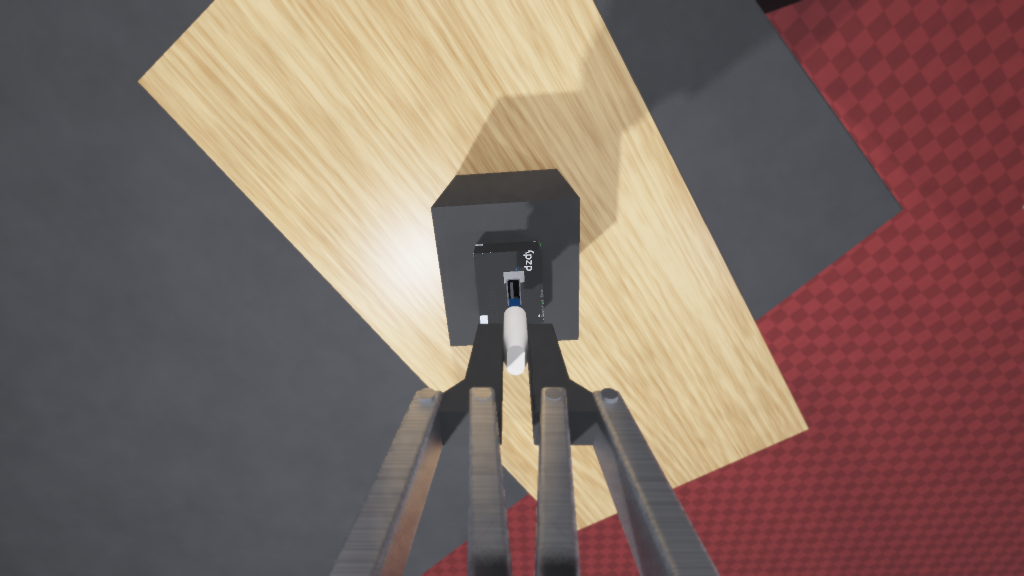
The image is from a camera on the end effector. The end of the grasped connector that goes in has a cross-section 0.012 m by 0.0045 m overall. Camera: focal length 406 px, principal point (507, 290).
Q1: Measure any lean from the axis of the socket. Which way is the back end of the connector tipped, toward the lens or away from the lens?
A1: Away from the lens

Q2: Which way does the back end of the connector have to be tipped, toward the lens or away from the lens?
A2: Toward the lens
